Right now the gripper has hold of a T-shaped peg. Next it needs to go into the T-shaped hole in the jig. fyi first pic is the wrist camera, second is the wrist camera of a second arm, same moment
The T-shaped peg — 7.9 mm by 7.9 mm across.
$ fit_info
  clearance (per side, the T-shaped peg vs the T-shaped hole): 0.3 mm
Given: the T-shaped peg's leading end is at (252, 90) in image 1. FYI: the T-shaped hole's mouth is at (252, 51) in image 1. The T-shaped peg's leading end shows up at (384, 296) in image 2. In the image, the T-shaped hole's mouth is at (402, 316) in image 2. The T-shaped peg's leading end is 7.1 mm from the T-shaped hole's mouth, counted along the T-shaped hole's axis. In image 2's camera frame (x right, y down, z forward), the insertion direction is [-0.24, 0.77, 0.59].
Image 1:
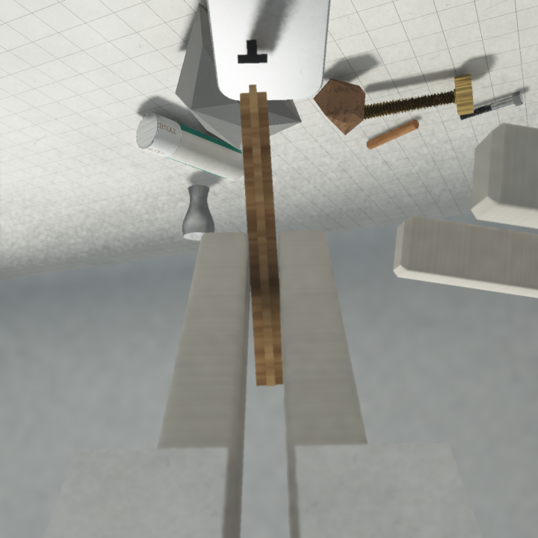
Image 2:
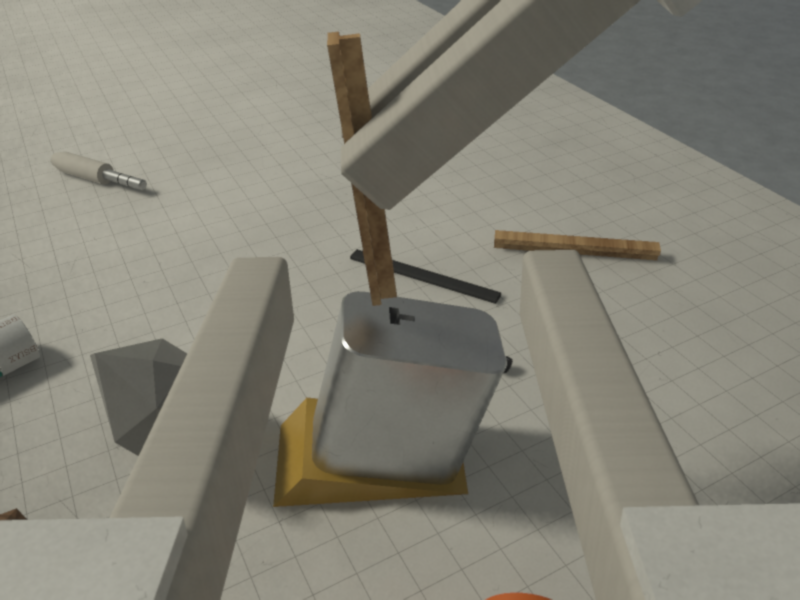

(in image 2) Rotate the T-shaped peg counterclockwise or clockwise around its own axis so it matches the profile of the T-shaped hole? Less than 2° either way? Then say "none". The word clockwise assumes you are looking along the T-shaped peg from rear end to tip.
none

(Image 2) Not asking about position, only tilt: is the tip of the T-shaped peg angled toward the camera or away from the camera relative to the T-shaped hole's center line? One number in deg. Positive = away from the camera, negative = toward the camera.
7

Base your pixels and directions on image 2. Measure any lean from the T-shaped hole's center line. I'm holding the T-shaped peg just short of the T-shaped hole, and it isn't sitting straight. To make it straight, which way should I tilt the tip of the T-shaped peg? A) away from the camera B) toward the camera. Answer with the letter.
B
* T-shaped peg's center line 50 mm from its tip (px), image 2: (362, 156)
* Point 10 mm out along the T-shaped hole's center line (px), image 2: (409, 292)
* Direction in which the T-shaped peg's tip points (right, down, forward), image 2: [0.09, 0.75, 0.66]
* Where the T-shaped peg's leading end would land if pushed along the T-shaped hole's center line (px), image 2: (379, 313)
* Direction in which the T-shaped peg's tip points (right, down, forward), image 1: [-0.06, -0.99, 0.13]
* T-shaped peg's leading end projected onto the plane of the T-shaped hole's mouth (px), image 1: (252, 71)

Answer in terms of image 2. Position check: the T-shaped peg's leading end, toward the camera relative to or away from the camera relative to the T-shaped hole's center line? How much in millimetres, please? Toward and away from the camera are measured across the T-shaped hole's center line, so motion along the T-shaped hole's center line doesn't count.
Toward, 1.6 mm
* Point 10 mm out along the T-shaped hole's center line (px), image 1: (252, 78)

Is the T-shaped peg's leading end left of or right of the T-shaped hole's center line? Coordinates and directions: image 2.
Left

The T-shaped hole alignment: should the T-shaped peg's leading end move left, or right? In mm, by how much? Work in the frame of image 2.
Right, 7.3 mm

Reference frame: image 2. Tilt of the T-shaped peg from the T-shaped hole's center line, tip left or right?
Right
